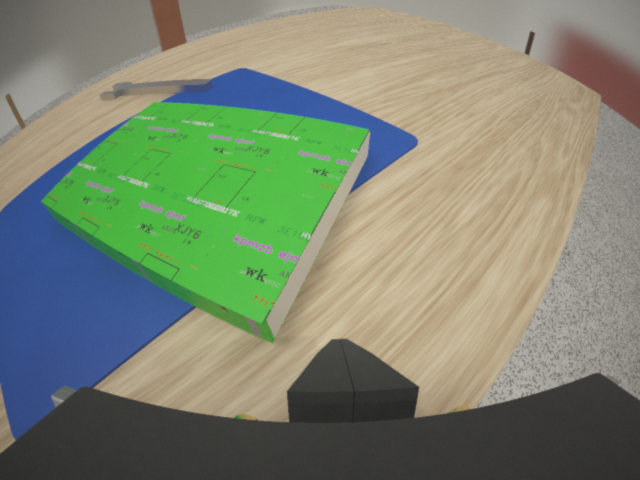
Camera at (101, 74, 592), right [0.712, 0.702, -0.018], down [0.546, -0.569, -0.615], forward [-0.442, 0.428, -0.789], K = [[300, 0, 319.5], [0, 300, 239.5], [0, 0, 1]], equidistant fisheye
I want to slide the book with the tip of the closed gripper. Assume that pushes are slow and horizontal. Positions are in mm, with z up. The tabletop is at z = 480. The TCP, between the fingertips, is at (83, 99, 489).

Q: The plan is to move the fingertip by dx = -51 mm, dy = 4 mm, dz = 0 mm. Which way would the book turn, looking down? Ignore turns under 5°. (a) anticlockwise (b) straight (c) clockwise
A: b
